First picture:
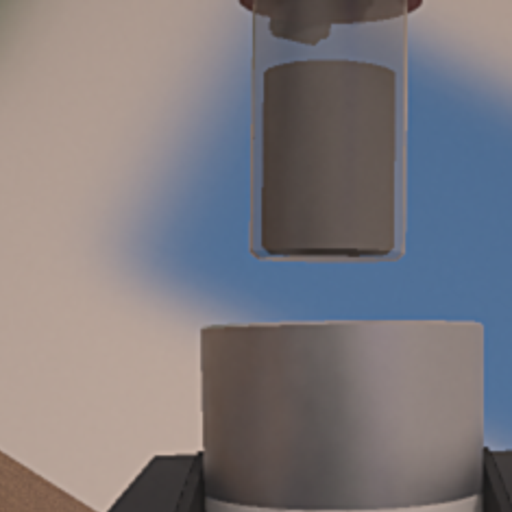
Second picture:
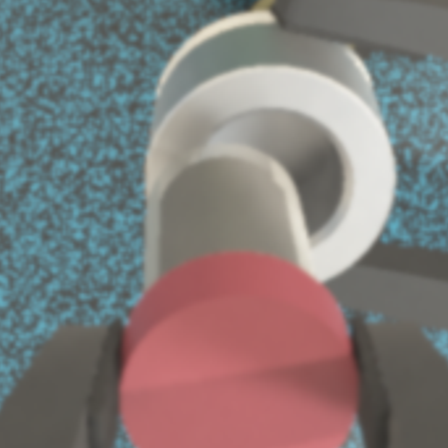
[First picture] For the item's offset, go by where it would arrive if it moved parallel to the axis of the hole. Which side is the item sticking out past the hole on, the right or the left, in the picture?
left
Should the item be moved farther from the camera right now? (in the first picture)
No
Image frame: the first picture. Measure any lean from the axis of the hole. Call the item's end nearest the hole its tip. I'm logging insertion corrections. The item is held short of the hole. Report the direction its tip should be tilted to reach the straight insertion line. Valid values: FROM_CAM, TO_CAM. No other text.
TO_CAM
